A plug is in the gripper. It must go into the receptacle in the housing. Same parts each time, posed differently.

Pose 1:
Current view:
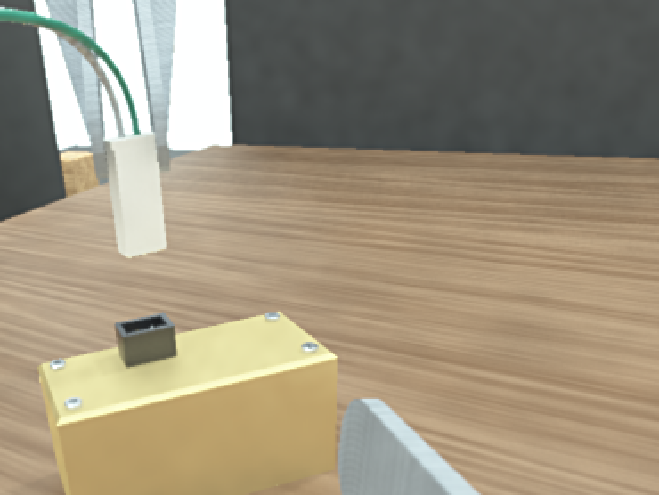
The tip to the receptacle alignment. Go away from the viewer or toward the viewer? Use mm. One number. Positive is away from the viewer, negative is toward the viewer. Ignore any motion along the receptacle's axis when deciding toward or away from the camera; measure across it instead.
-2.3

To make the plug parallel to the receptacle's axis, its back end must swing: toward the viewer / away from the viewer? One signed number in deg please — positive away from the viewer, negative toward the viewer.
0

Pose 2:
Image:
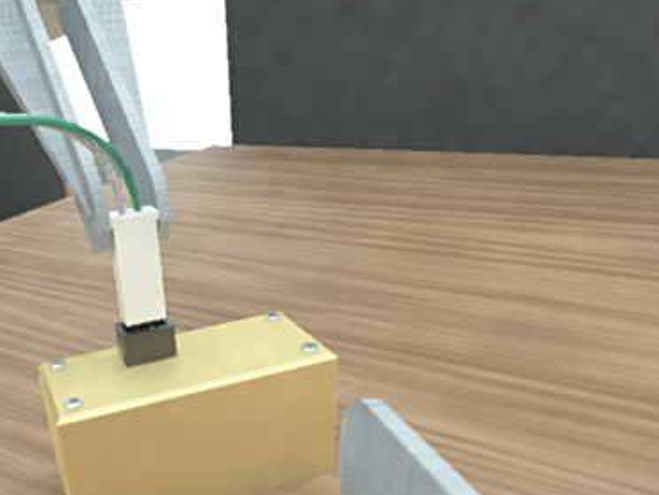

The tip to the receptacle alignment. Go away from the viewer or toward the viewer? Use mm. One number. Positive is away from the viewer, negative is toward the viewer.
0.0

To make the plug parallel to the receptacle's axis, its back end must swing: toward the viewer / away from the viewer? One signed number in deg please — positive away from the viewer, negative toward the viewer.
0

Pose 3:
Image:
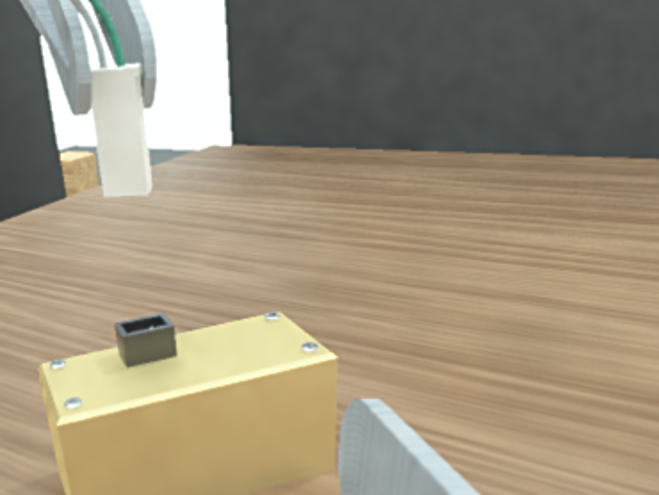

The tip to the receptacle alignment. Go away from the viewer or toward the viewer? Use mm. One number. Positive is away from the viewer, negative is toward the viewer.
-0.2

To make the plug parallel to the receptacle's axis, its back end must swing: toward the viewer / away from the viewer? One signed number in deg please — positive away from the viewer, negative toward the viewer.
2

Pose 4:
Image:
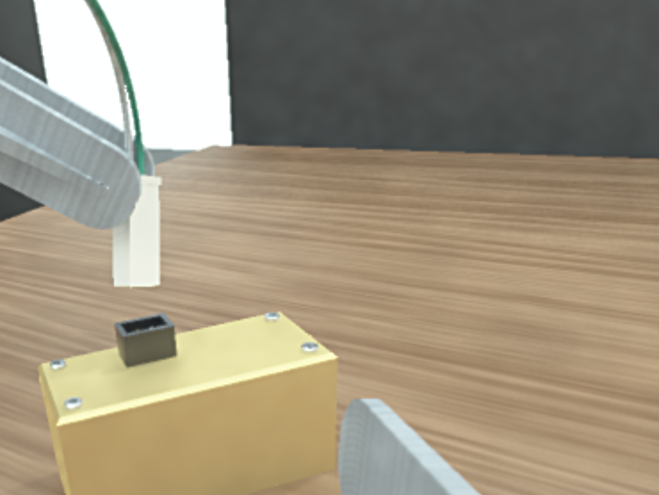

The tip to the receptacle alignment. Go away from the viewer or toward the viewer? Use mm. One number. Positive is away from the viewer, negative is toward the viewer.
-5.3

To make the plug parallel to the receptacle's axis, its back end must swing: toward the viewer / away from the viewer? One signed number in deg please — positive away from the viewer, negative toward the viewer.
-19

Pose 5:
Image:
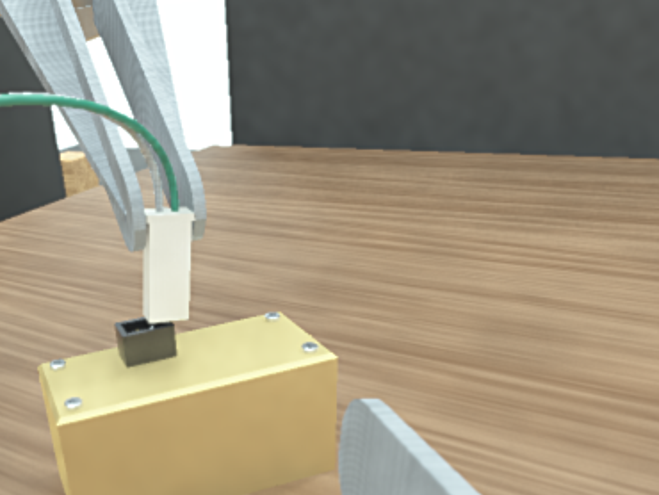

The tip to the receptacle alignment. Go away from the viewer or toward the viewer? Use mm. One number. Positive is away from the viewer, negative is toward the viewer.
-1.2

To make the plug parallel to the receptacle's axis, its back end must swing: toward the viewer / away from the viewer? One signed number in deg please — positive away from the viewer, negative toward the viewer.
-2

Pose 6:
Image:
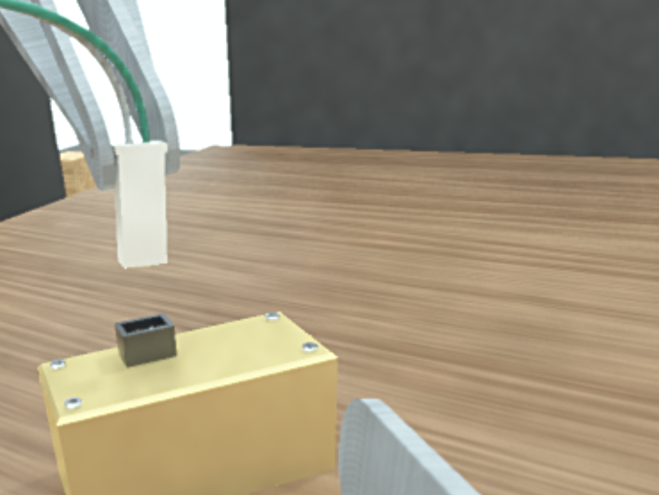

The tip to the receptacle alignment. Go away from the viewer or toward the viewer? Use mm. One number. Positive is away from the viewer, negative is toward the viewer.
5.5

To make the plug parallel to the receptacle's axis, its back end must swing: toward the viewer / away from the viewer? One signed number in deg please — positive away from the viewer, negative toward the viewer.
-3
